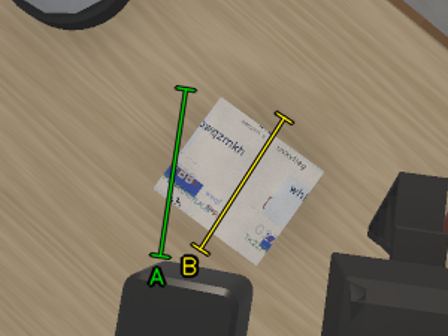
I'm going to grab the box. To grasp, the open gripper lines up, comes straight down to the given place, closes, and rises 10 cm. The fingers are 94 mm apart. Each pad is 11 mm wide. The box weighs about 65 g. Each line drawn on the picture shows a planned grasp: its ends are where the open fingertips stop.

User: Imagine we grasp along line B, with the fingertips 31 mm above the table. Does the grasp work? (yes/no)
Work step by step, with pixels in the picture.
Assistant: Open fingertips: [200, 249] and [284, 118]
Way in: clear.
The fingers overlap it by 24 mm from their tips.
Width at the pads: 64 mm
Once gripped, the pads press on it head-on.
Weight: about 65 g
Center of mass: [242, 179], 2 mm horizontally from the middle of where it's gripped
The pads can hold that.
Answer: yes
